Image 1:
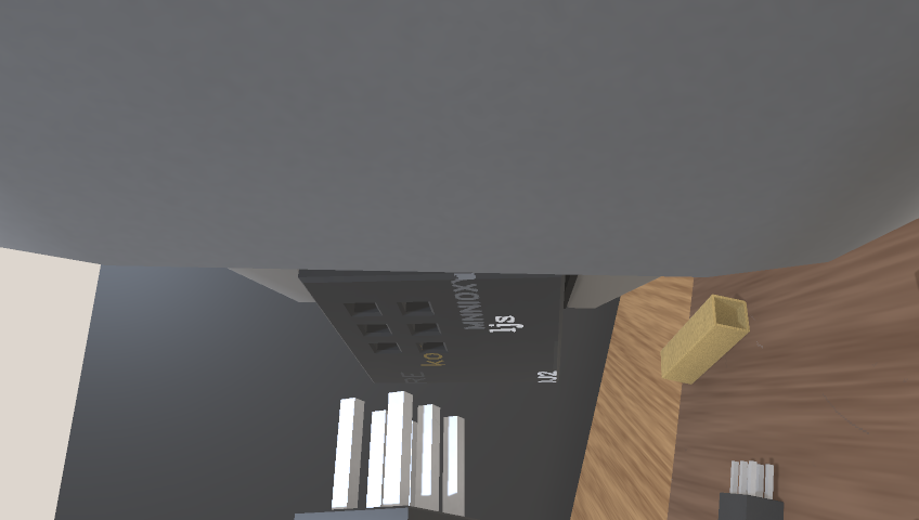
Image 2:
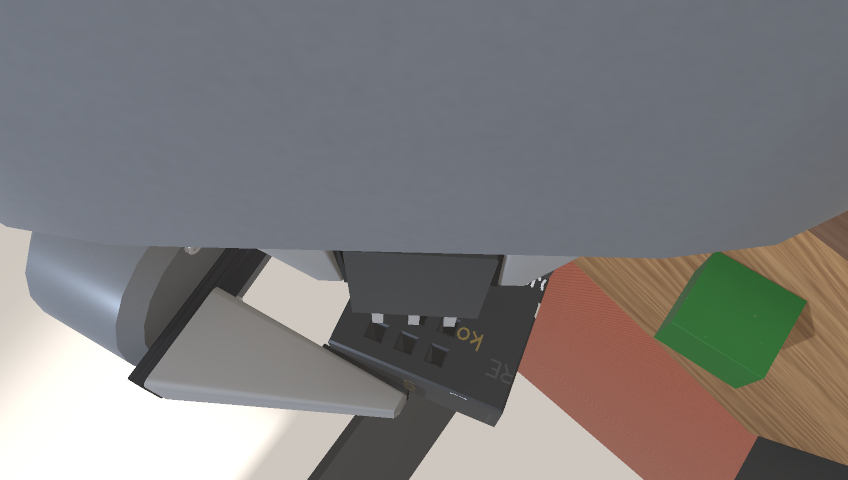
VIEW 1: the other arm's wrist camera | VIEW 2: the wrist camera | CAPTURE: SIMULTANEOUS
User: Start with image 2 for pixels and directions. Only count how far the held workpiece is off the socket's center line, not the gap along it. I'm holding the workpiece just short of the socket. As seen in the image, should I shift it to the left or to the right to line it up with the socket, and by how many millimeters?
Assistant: To the left, 0.7 mm
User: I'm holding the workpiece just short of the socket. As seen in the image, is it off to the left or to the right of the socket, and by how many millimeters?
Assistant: To the right, 0.7 mm
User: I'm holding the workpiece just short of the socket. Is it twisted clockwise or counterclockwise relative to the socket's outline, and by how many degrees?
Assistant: Counterclockwise, 20 degrees.
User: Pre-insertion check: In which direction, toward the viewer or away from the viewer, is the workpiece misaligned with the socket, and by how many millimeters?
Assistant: Away from the viewer, 1.8 mm
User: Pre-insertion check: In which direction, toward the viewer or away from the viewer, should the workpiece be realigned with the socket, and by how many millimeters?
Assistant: Toward the viewer, 1.8 mm
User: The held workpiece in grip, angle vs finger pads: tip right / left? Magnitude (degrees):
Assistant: left, 4 degrees
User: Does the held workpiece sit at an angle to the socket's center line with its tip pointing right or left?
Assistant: left
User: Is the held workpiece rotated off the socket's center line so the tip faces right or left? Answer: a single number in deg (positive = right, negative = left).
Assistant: -3
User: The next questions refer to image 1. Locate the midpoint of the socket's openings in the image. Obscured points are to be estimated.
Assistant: (399, 330)
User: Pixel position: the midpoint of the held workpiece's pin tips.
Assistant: (405, 409)
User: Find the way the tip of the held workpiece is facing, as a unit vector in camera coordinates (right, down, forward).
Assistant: [0.00, -0.90, 0.44]
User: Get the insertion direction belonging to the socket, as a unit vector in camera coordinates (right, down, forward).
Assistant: [0.03, -0.88, 0.48]
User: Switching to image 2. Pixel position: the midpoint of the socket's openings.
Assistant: (412, 328)
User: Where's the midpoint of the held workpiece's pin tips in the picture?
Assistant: (414, 303)
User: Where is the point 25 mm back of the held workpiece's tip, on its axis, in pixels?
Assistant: (418, 256)
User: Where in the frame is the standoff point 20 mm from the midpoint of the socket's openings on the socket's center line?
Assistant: (411, 299)
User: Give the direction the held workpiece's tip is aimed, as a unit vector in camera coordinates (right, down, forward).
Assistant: [-0.05, 0.45, 0.89]
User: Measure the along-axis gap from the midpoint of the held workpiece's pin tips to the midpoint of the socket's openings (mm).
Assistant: 12.9 mm
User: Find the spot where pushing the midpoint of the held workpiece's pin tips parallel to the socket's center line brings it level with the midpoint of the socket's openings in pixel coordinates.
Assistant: (415, 321)
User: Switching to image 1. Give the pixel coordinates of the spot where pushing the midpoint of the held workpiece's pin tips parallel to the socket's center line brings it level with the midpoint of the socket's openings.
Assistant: (411, 329)
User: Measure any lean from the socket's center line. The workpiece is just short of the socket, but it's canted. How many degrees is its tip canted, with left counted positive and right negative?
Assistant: +2°
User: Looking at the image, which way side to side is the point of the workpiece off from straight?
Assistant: Left
